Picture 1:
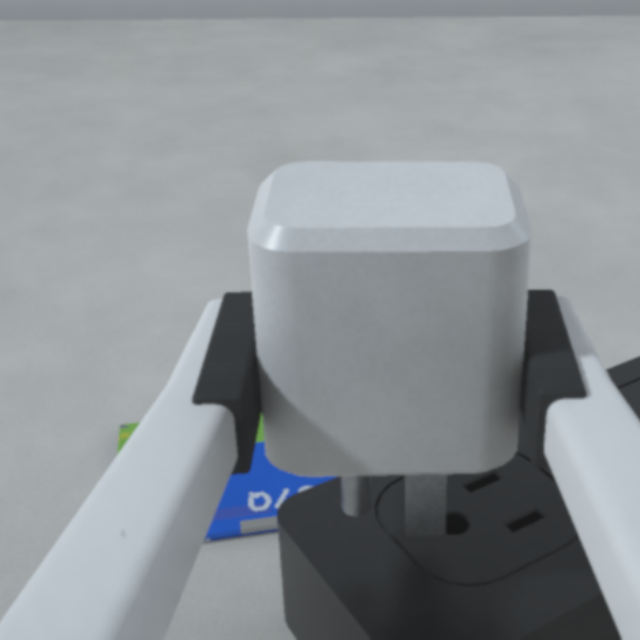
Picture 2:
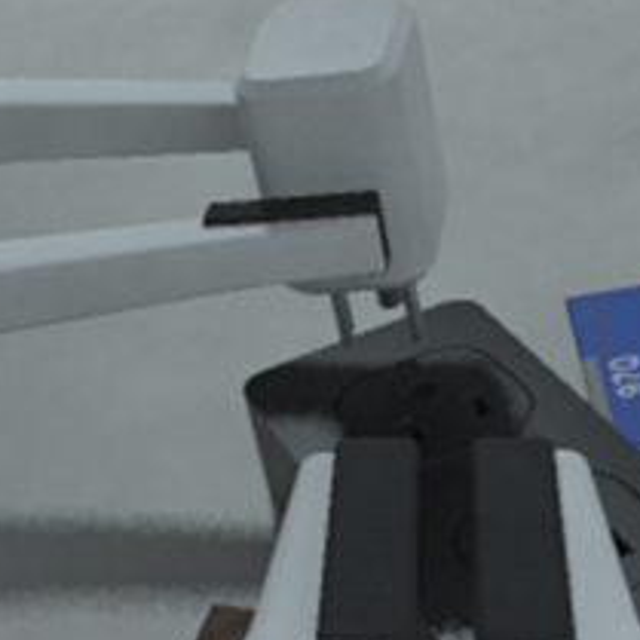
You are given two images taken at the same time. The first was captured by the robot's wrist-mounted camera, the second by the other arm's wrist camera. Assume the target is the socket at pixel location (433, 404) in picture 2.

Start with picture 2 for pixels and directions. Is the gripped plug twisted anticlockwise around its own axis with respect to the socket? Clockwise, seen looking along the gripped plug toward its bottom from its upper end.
No

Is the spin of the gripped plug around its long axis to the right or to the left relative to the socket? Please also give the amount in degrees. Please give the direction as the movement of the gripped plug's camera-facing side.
Left, 31.5°

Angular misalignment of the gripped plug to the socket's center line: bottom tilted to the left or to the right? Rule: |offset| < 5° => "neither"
neither

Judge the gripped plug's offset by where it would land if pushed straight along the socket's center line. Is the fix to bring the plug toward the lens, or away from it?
Toward the lens, 17.1 mm.

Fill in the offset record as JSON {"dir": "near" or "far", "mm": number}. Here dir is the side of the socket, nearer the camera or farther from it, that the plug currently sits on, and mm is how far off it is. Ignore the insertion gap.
{"dir": "far", "mm": 17.1}
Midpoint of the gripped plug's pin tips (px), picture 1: (392,507)
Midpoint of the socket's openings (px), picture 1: (480,510)
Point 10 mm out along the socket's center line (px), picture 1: (482,465)
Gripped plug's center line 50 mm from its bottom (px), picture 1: (391,234)
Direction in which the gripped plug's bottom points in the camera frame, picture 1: [-0.03, 0.88, 0.47]
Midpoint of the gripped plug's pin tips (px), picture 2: (386,320)
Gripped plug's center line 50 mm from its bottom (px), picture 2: (332,69)
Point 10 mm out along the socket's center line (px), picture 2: (424,357)
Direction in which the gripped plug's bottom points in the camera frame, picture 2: [0.13, 0.82, 0.56]
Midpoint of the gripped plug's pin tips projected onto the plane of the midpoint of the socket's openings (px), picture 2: (394,360)
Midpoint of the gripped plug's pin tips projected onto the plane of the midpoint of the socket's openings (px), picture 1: (393,548)
